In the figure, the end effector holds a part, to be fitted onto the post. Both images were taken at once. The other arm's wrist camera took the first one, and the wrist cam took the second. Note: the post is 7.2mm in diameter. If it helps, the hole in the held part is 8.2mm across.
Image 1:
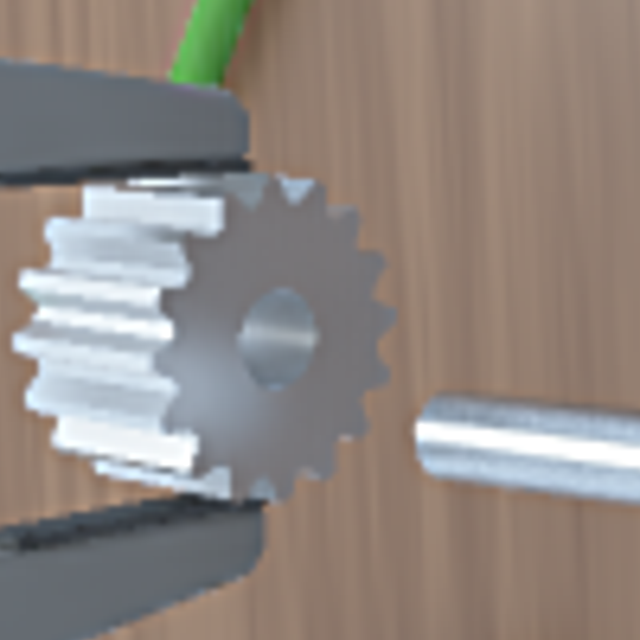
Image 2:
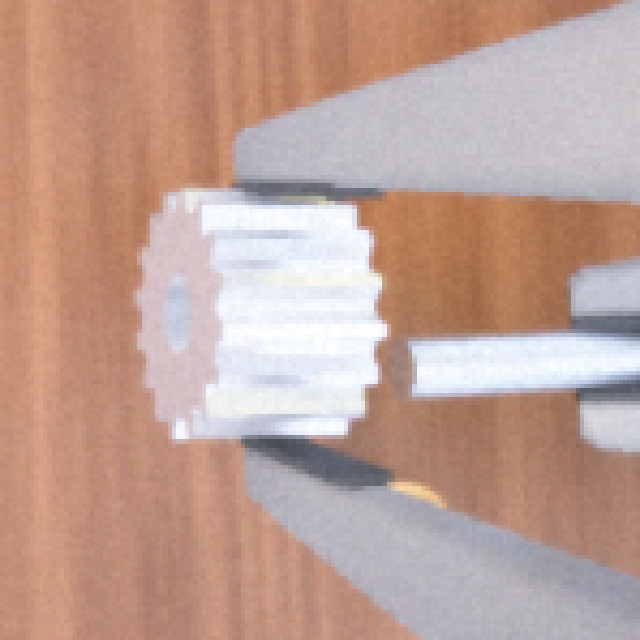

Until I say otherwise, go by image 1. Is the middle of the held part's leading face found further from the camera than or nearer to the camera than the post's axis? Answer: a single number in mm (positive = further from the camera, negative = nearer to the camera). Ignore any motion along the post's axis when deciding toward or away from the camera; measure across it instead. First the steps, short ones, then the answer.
Image 1: leading end at (278, 339), post at (448, 434)
Image 2: leading end at (326, 312), post at (400, 368)
Let g be the gap along the axis, d the offset away from image 1's camera, and s the offset downward in image 1
s ≈ -6.2 mm
In image 1 it looks 14.7 mm out along the axis: 0.72 g - 0.69 d - 0.01 s = 14.7
In image 2 it looks 7.5 mm out along the axis: 0.88 g + 0.47 d - 0.02 s = 7.5
Solving: g = 12.7 mm, d = -8.0 mm
=> -8.0
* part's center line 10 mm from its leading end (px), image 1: (199, 328)
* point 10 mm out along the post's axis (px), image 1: (361, 424)
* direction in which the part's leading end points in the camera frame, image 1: [0.73, 0.01, -0.68]
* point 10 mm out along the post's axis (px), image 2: (323, 372)
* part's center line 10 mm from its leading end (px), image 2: (243, 313)
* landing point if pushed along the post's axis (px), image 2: (428, 308)
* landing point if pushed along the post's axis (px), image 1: (387, 348)
